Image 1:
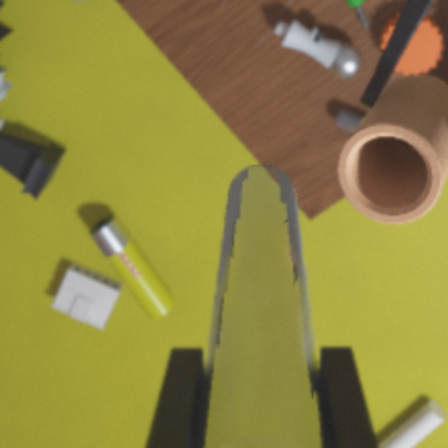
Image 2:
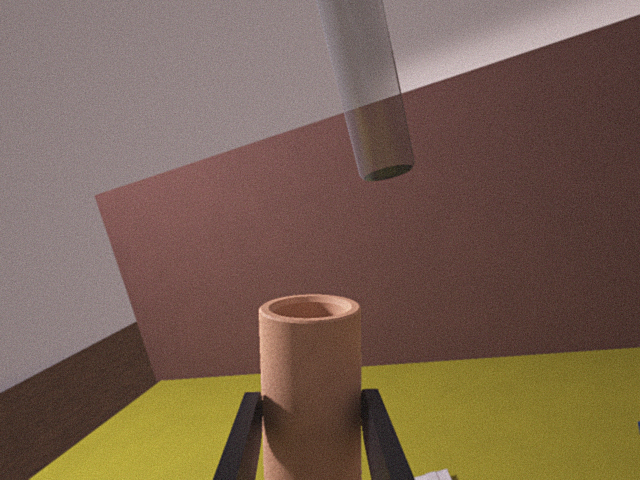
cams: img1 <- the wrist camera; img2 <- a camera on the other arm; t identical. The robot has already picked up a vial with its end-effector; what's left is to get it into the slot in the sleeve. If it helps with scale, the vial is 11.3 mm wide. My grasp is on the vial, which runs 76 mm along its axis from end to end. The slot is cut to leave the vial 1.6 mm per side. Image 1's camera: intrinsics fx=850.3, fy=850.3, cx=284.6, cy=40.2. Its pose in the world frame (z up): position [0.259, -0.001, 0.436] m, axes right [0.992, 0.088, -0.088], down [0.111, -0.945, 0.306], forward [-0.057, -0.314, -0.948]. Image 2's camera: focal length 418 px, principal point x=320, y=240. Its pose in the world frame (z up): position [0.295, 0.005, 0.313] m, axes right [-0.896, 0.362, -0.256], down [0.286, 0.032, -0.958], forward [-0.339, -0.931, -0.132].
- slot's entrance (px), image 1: x=388, y=174
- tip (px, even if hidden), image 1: x=261, y=195
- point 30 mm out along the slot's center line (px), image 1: x=349, y=242
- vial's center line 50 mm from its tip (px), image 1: x=261, y=341
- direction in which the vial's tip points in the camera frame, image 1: [-0.03, -0.13, 0.99]
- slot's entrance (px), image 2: x=310, y=306
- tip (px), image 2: x=387, y=172
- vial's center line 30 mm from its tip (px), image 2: x=351, y=11
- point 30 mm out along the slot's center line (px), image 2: x=307, y=153
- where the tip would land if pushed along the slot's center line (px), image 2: x=387, y=300
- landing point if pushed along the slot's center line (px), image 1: x=307, y=143

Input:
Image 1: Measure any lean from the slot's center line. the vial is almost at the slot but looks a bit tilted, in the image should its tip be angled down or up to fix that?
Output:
its tip should be angled up.

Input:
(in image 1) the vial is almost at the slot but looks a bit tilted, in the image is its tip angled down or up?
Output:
its tip is angled down.

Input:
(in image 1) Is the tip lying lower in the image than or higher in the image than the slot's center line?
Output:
higher

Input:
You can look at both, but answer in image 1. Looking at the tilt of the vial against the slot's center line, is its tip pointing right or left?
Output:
left

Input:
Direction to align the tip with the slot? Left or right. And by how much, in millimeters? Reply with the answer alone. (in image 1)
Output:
right, 15.9 mm

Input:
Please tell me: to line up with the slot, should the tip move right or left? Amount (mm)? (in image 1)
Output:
right, 15.9 mm

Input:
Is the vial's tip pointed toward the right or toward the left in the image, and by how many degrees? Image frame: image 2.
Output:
Toward the right, 13.8°

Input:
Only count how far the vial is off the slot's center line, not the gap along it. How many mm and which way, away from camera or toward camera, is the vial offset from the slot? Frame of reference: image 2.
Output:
4.7 mm away from the camera.

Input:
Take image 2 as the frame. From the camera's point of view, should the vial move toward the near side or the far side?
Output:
Toward the near side.
